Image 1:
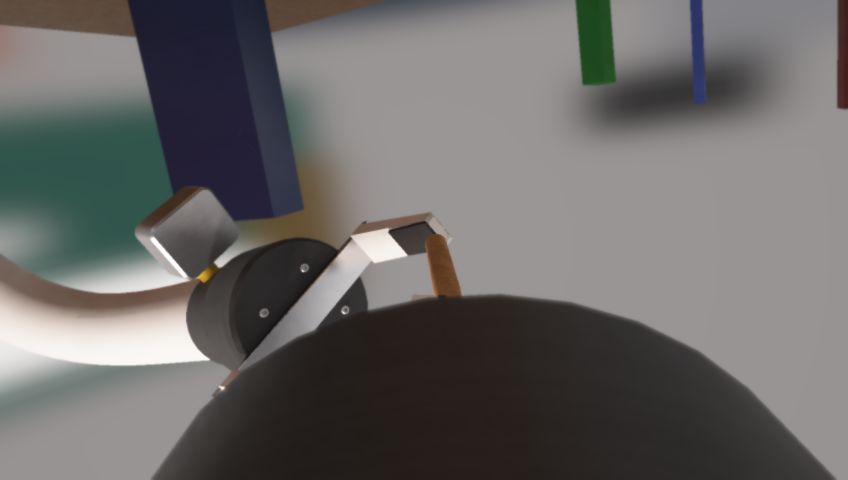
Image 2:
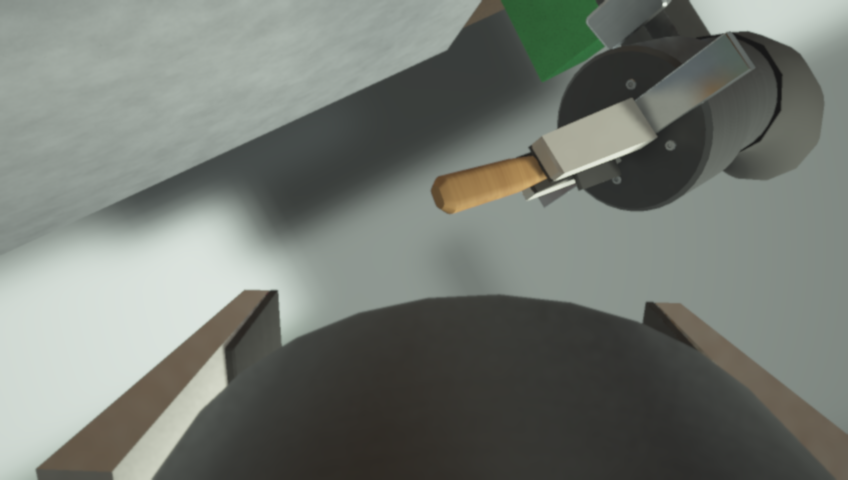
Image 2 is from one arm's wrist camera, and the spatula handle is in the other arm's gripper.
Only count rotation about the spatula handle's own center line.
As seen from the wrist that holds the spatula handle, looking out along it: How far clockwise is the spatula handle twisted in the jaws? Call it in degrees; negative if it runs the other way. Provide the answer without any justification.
-11

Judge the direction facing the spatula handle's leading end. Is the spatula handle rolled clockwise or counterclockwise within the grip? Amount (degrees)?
11 degrees clockwise

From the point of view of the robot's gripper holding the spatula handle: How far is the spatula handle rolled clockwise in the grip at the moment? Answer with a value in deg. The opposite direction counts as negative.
-11
